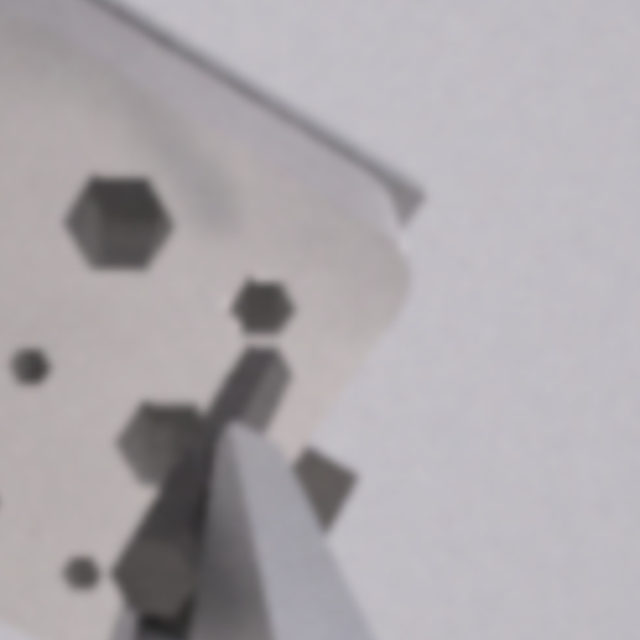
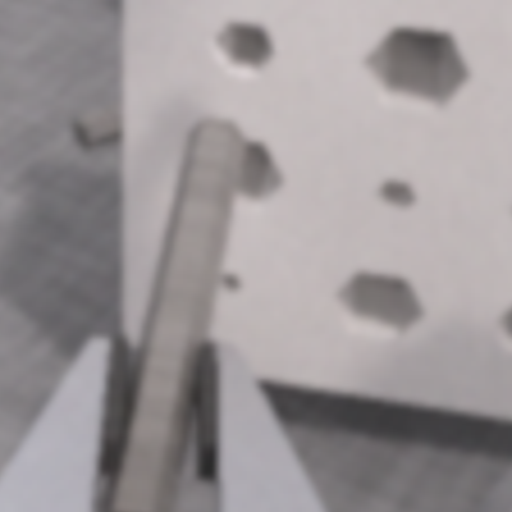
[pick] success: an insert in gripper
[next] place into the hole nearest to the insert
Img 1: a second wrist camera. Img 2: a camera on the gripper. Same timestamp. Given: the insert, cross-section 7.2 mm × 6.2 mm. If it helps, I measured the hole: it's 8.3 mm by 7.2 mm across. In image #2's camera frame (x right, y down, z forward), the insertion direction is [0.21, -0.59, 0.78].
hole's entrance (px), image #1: (260, 308)
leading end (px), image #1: (261, 372)
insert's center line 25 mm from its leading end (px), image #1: (219, 452)
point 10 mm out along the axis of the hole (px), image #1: (261, 337)
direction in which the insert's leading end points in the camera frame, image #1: [0.21, -0.25, 0.94]
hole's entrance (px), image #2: (244, 49)
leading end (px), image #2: (217, 136)
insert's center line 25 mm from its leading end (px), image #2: (182, 298)
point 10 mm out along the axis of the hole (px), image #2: (232, 89)
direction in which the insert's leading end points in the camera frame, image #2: [0.19, -0.73, 0.66]
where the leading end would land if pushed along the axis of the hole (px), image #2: (243, 49)
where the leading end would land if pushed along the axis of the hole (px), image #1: (261, 307)

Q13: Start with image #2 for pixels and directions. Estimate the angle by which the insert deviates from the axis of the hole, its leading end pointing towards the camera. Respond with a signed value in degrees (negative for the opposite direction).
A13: 10

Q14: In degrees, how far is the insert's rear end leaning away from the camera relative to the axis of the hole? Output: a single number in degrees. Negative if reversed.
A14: 10

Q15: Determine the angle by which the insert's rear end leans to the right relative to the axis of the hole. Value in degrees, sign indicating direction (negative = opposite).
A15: 3

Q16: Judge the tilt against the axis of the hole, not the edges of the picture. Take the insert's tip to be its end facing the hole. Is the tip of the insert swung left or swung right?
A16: It's swung left.
